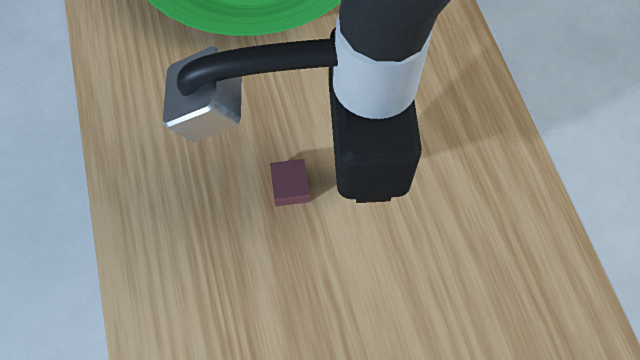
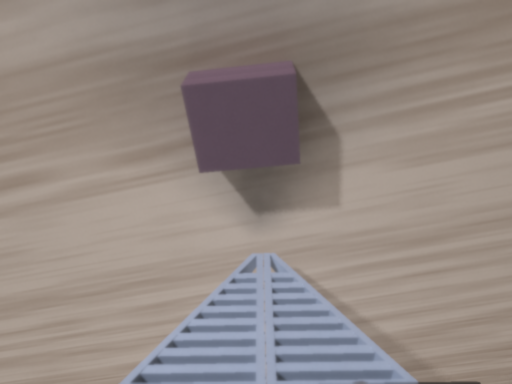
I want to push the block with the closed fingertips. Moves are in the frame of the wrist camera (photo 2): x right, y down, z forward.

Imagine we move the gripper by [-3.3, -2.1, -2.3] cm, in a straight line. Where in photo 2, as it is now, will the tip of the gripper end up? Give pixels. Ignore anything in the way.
[140, 193]

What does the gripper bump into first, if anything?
Nothing
